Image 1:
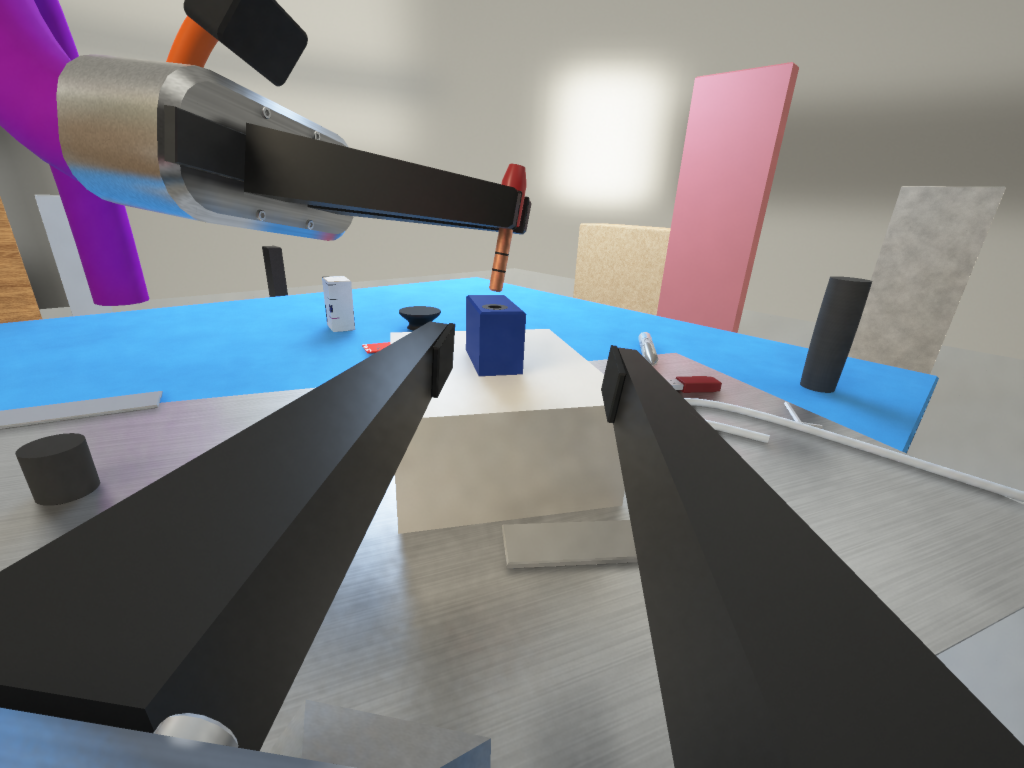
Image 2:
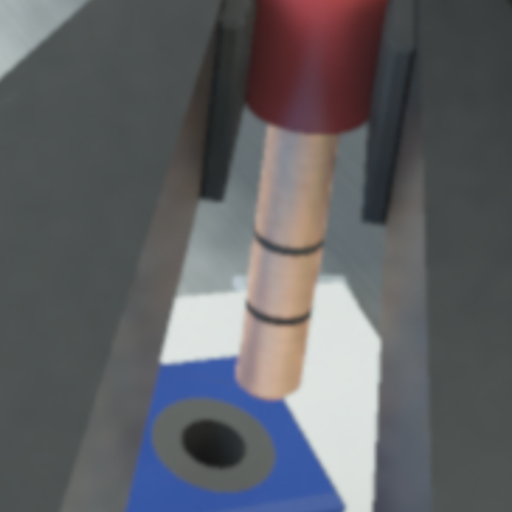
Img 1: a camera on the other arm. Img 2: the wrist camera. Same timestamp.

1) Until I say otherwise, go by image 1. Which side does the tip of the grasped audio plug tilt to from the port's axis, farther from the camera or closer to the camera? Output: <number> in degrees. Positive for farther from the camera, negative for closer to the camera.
-6
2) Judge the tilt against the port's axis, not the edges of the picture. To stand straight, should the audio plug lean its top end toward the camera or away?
toward
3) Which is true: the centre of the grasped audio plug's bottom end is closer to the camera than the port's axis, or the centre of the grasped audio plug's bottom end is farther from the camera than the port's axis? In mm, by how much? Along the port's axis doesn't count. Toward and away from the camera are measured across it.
closer, 3.4 mm
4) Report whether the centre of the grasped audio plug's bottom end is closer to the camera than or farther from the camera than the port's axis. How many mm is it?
closer, 3.4 mm
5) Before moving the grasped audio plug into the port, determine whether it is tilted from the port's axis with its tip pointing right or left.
left
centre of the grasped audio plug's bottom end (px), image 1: [495, 291]
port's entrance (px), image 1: [494, 306]
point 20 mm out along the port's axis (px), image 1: [496, 264]
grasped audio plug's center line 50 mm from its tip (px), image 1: [515, 176]
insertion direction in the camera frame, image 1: [-0.04, 0.93, 0.37]
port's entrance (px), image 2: [213, 444]
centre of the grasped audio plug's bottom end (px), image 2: [267, 386]
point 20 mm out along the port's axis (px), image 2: [265, 290]
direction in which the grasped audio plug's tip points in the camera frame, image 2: [-0.11, 0.89, 0.44]
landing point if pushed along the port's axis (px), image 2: [246, 445]
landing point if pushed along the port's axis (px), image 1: [494, 308]
